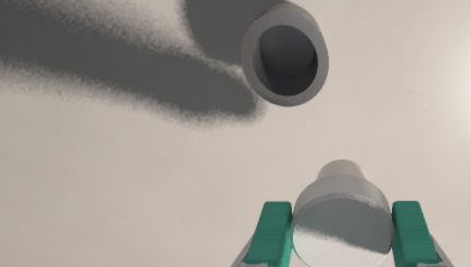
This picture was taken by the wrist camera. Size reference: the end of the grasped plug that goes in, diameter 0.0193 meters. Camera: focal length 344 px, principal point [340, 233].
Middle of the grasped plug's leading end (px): [341, 183]
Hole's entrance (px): [285, 62]
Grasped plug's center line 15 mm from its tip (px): [341, 208]
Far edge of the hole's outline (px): [290, 96]
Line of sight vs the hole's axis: 11 degrees
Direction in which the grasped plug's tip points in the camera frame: [0.00, -0.60, 0.80]
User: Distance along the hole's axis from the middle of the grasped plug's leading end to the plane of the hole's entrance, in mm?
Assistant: Unclear when looking along the axis: about 7 to 20 mm. A side view would settle it.
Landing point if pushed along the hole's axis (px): [337, 160]
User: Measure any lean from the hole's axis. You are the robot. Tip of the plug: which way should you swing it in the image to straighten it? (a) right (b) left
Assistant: b
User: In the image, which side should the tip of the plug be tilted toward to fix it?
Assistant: Left
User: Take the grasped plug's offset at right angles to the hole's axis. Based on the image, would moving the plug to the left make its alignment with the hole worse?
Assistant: No
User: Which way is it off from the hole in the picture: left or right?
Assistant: Right
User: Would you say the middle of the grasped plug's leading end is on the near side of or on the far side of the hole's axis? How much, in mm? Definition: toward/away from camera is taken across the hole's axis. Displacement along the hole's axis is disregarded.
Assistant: 34 mm to the far side
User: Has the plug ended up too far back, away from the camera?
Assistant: Yes
